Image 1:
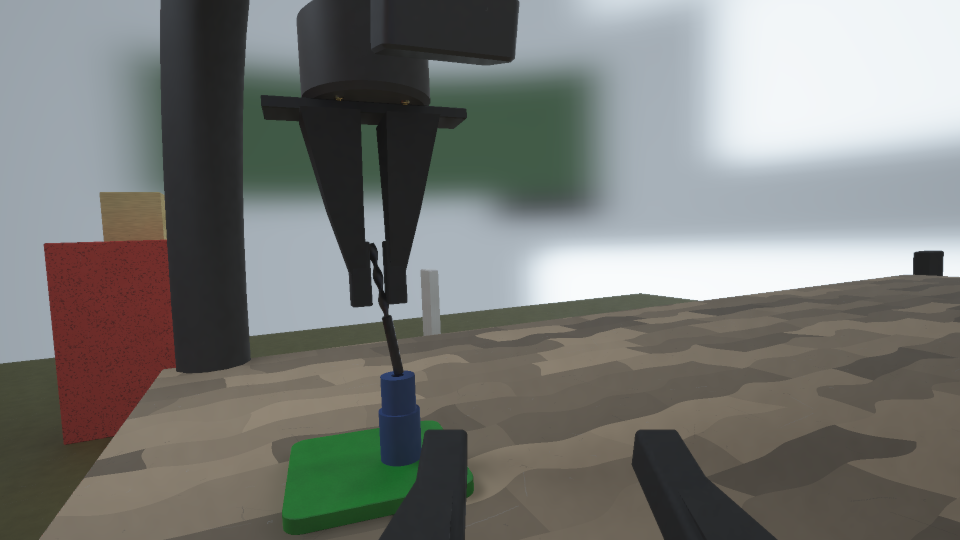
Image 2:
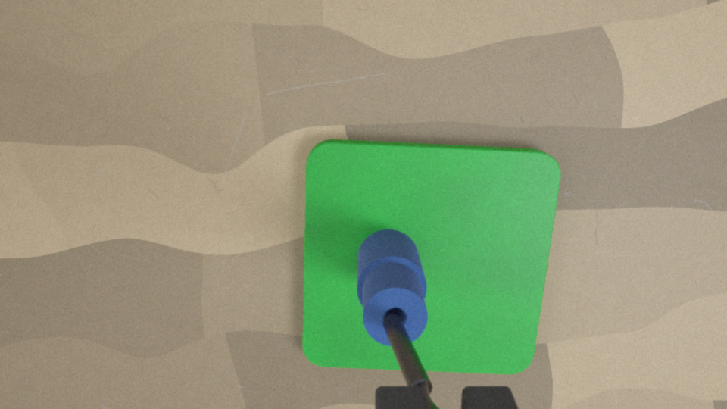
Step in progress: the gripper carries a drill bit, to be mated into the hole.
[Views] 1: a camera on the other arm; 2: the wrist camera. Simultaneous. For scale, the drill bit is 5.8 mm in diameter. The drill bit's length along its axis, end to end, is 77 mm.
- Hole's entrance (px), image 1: (397, 375)
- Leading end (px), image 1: (399, 373)
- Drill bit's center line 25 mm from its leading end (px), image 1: (390, 332)
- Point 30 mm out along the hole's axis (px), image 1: (394, 323)
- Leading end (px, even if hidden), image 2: (391, 321)
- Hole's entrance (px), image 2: (395, 317)
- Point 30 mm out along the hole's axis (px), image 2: (402, 375)
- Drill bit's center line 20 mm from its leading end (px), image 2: (407, 357)
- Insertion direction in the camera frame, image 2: [0.00, -0.28, 0.96]
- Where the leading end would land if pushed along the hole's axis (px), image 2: (391, 320)
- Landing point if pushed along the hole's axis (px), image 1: (399, 374)

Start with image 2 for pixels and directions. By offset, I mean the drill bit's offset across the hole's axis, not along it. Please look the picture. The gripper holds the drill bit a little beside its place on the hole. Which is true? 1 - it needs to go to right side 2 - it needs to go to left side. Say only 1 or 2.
1

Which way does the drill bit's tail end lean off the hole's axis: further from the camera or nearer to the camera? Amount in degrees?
1° further

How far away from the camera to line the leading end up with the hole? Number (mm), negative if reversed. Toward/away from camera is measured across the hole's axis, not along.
-0.9

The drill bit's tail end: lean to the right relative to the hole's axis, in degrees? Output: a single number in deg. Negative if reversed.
9

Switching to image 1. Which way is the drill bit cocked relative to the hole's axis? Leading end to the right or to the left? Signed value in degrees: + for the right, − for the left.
9

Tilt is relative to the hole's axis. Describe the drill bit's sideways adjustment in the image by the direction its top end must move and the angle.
Right, 9°
